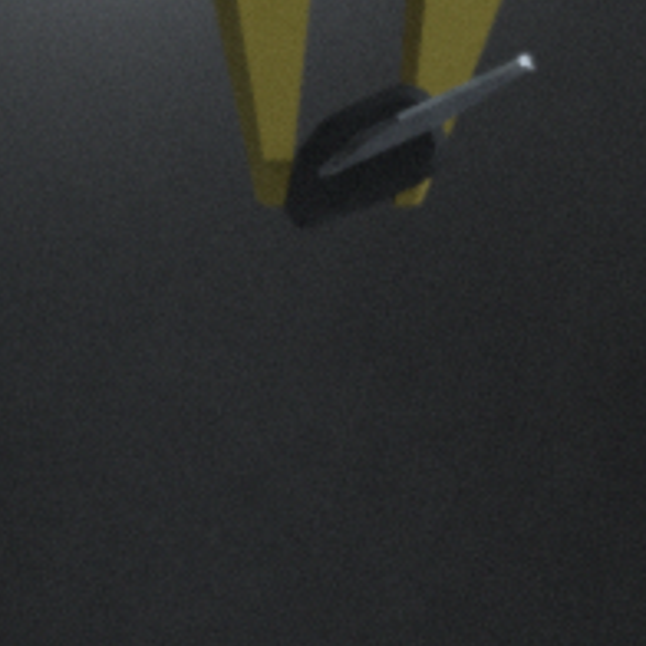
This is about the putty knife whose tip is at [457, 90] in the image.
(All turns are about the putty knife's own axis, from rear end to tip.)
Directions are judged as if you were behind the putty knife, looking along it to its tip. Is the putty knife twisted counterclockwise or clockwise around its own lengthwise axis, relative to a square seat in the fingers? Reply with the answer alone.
clockwise
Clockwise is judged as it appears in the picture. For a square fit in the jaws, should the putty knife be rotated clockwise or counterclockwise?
clockwise
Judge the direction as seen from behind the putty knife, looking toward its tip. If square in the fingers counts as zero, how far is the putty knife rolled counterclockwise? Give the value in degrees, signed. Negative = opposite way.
-26
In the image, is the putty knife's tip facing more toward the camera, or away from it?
toward
